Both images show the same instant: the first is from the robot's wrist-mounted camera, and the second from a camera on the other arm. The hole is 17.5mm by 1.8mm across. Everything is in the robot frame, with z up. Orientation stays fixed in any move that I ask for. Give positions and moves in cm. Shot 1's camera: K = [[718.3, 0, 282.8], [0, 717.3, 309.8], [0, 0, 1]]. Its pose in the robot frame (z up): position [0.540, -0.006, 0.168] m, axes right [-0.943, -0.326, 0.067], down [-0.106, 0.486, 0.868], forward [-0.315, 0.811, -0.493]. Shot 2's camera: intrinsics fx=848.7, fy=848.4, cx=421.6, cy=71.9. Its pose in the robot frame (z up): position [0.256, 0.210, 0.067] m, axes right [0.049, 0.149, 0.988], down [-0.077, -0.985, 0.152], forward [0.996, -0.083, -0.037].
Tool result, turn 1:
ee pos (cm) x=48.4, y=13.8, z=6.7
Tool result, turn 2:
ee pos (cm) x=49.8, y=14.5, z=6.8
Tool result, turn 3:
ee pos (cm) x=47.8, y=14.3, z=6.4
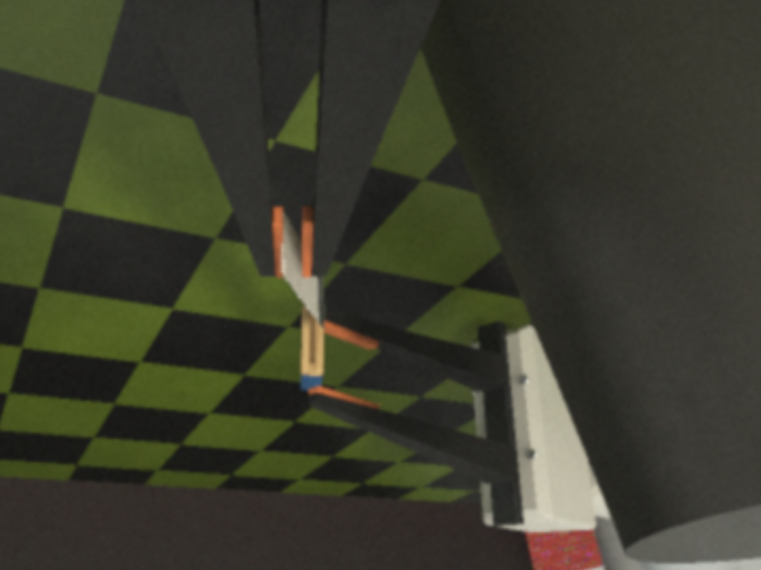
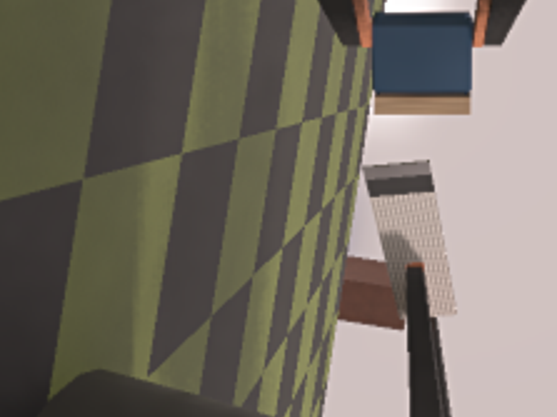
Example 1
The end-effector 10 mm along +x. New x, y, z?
x=48.8, y=14.3, z=6.4
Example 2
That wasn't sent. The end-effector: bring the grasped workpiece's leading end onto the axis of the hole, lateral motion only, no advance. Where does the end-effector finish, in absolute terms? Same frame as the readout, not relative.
x=48.1, y=14.5, z=7.0
